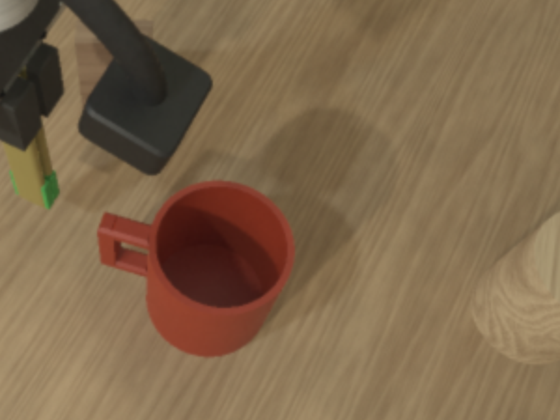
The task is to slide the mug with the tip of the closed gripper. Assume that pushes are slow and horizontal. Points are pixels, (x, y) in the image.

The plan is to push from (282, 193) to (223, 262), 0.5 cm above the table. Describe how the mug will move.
It slides along with almost no turn.
